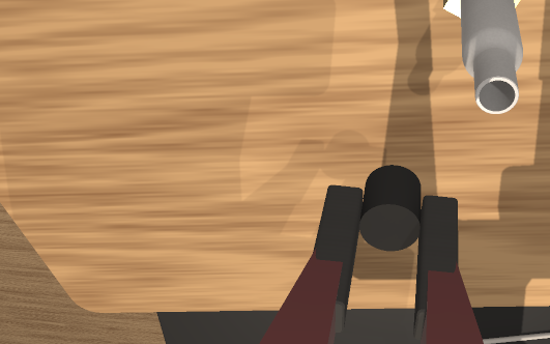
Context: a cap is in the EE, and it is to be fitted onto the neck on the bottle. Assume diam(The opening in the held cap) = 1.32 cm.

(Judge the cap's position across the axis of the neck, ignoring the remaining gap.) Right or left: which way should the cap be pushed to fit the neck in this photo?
It should be pushed to the right.

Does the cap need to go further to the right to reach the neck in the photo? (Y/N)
Y

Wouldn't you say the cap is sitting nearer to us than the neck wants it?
No

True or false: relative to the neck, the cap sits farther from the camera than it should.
True

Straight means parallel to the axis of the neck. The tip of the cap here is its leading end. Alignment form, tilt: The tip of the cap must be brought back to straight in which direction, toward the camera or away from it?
The tip must be brought back 5° toward the camera.

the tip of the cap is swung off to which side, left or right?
left

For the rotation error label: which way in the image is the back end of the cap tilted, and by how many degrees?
Right, 2°
